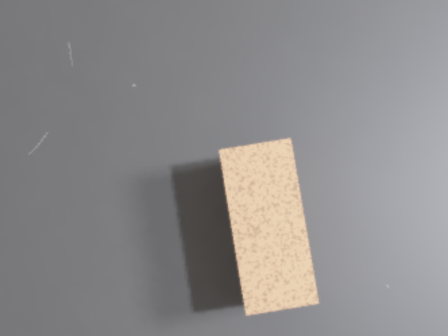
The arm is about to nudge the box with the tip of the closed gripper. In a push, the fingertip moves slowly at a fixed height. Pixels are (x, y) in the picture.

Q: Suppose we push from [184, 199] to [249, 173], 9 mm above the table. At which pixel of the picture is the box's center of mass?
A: [266, 227]

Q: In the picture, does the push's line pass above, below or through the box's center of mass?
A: Above it

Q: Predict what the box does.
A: It slides, and turns clockwise by about 30° (seen from above).
